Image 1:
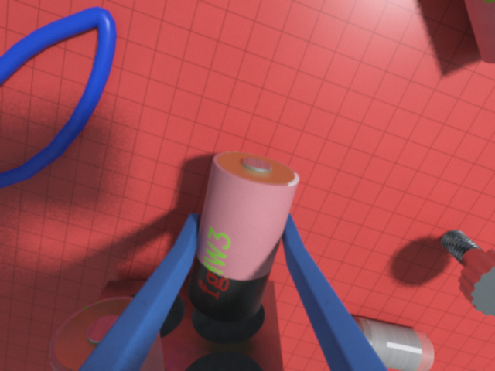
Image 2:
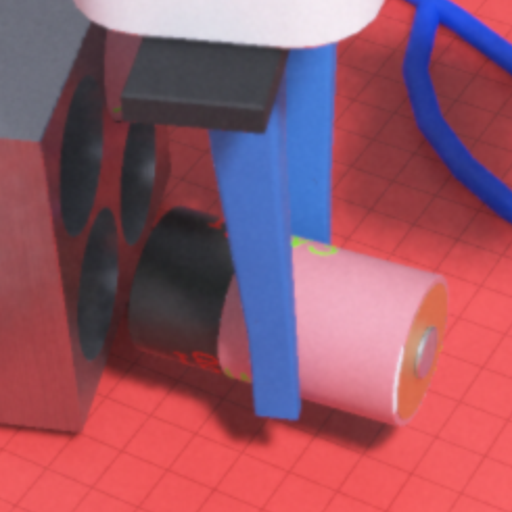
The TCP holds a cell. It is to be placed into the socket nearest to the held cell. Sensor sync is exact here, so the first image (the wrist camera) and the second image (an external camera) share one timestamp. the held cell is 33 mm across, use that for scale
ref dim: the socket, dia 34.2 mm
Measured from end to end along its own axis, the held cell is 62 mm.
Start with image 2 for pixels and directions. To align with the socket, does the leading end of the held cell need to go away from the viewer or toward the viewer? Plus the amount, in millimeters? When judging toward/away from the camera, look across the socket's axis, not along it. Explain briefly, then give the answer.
Image 2: tip at (161, 277), socket at (98, 283)
Image 1: tip at (224, 293), socket at (228, 313)
Let g be the gap along the axis, d the offset away from image 2's camera, and s the offset downward in image 2
s ≈ -2.8 mm
In image 2 it looks 13.4 mm out along the axis: 0.97 g + 0.24 d = 13.4
In image 1 it looks -1.3 mm across the axis (right is positive): -0.65 d + 0.76 s = -1.3
Solving: g = 14.1 mm, d = -1.3 mm
Final answer: 1.3 mm away
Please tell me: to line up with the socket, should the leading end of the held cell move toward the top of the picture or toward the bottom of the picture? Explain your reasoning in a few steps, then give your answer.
Tip at (161, 277), socket at (98, 283)
Gap along the axis ≈ 14.1 mm
Pushed straight in, it lands at (98, 271)
Its miss has a component of 12.6 px toward the top of the picture
Scale that way ≈ 4.54 px/mm
Offset = 12.6 / 4.54 = 2.8 mm
Final answer: down
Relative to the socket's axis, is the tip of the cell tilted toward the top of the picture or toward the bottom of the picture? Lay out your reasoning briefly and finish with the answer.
Tip at (161, 277)
50 mm back along its center line: (374, 337)
If it were straight, that would be at (387, 301)
The difference has a component of 37.3 px toward the bottom of the picture
At about 4.69 px/mm, that's 37.3 / 4.69 = 8.0 mm
Its back end leans asin(8.0 / 50) = 9° that way, so its tip points toward the top of the picture
Final answer: up
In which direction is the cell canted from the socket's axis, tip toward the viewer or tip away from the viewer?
away
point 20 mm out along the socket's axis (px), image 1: (227, 278)
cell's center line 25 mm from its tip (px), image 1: (236, 246)
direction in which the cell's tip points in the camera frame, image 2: [-0.92, -0.24, 0.31]
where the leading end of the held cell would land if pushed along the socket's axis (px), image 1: (225, 318)
